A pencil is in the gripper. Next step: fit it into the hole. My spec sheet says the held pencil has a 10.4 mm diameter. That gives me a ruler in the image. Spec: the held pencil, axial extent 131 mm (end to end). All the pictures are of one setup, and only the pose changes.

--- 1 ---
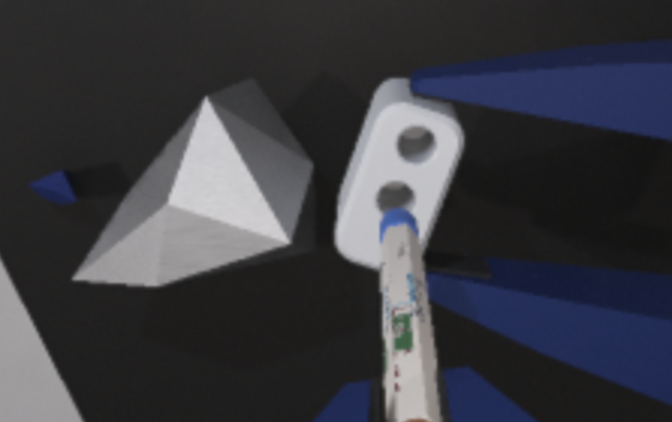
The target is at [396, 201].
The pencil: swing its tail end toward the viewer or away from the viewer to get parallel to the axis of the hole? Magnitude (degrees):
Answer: 0°

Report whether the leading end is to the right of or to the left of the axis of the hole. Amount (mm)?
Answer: 0.0 mm

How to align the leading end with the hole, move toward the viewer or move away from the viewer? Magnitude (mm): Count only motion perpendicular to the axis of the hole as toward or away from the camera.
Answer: 0.0 mm
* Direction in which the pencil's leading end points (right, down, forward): [0.00, -0.26, 0.97]

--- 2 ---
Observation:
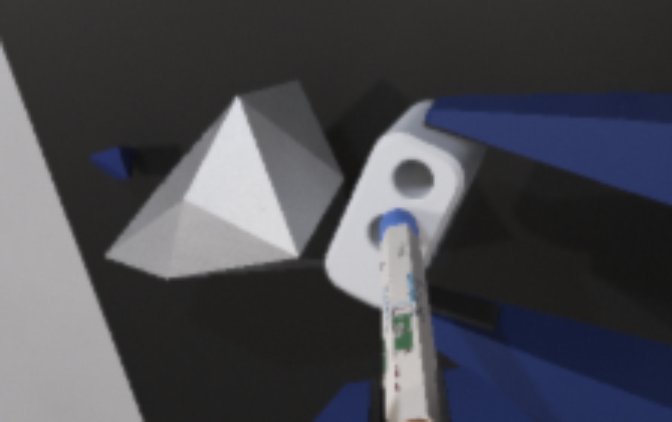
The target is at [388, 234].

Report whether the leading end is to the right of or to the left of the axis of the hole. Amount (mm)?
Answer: Right, 3.3 mm

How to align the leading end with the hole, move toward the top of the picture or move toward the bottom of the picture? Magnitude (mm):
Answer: Down, 3.6 mm
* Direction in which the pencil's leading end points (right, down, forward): [0.00, -0.26, 0.97]

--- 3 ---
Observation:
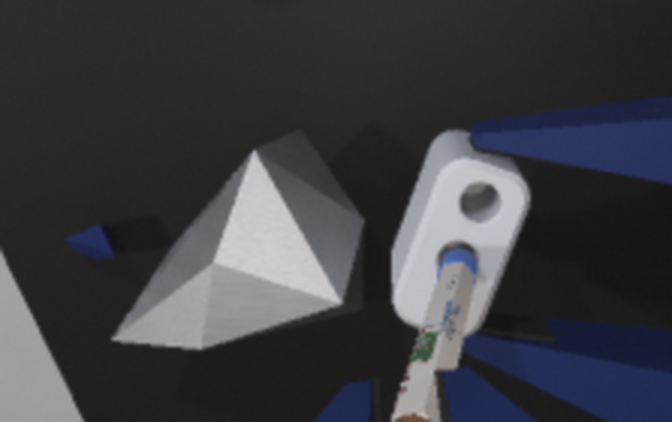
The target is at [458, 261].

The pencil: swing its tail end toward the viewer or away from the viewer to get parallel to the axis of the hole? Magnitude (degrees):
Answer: Away, 6°

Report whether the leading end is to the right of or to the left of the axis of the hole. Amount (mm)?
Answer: 0.0 mm

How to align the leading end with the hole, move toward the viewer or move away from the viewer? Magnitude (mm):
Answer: 0.0 mm
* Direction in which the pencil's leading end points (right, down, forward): [0.15, -0.15, 0.98]

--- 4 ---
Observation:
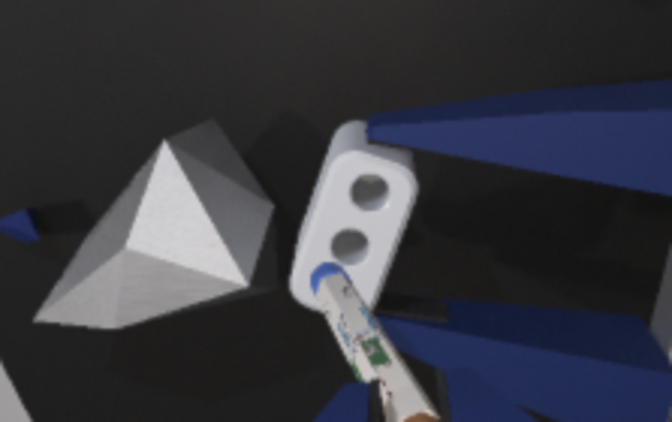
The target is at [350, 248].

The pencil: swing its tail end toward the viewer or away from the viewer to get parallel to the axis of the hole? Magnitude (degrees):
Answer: Away, 9°

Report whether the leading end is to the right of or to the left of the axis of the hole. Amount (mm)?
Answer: Left, 5.7 mm

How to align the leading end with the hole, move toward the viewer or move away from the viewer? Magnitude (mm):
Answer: Toward, 1.5 mm
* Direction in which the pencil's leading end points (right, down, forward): [-0.17, -0.12, 0.98]

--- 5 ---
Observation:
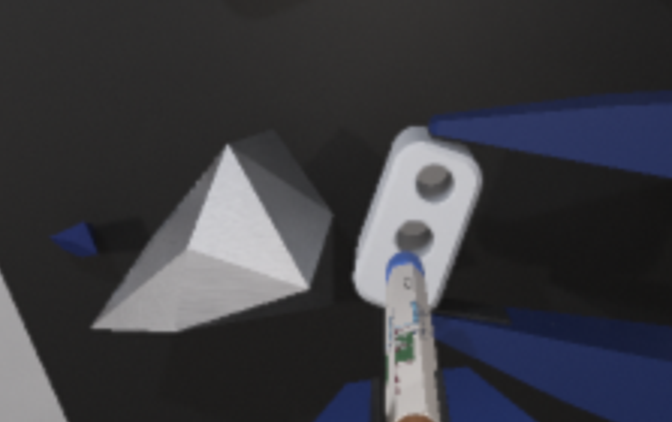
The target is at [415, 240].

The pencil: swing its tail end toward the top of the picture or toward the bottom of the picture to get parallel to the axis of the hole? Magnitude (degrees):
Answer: 0°

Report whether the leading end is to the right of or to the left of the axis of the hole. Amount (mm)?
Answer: Left, 3.4 mm

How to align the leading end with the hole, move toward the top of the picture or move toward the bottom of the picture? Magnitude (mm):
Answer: Up, 3.0 mm
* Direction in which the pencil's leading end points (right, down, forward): [0.02, -0.15, 0.99]

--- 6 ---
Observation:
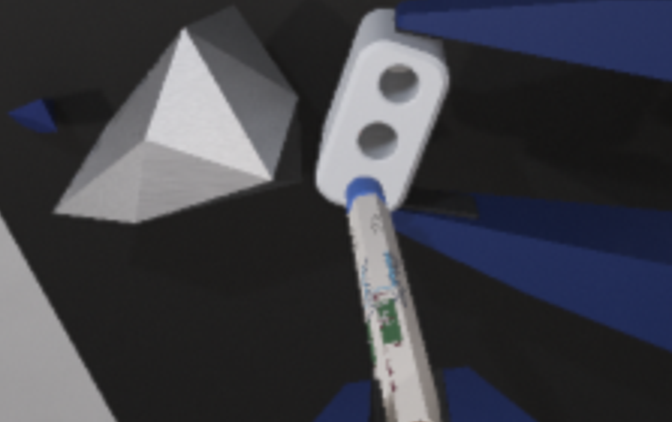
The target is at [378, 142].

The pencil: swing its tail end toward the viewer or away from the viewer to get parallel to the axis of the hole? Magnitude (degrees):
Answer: Away, 1°

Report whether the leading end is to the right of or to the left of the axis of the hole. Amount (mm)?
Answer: Left, 3.4 mm

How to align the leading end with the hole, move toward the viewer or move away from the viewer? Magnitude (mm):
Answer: Toward, 8.1 mm
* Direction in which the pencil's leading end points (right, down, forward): [-0.09, -0.34, 0.93]

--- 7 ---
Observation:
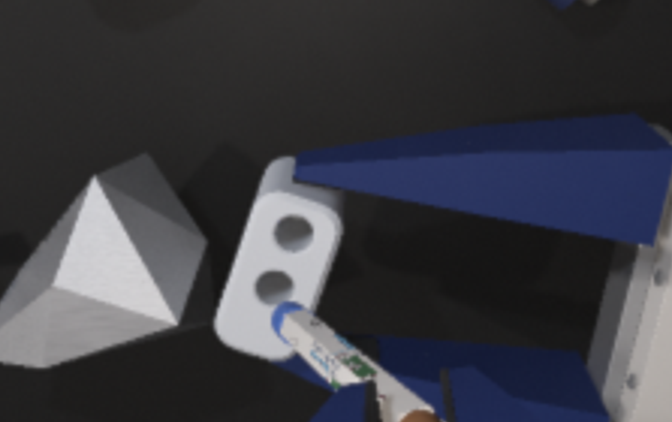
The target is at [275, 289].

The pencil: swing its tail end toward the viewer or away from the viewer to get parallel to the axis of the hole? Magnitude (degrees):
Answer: Away, 16°

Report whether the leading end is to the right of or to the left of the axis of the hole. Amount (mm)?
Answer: Right, 5.5 mm
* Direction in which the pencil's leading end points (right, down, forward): [-0.27, -0.03, 0.96]

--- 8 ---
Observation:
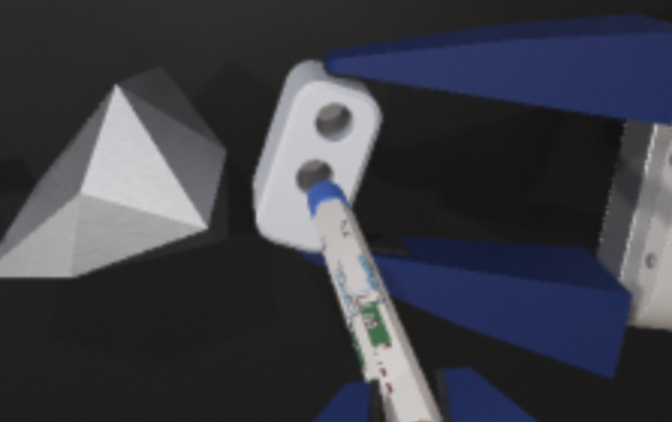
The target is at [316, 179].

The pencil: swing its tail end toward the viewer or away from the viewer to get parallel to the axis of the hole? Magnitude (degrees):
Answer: Toward, 6°

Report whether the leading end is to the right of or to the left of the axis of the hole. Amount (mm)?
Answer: Right, 1.0 mm

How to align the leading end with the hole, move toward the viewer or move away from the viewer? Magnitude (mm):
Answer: Away, 2.5 mm
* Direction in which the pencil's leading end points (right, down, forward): [-0.18, -0.33, 0.93]
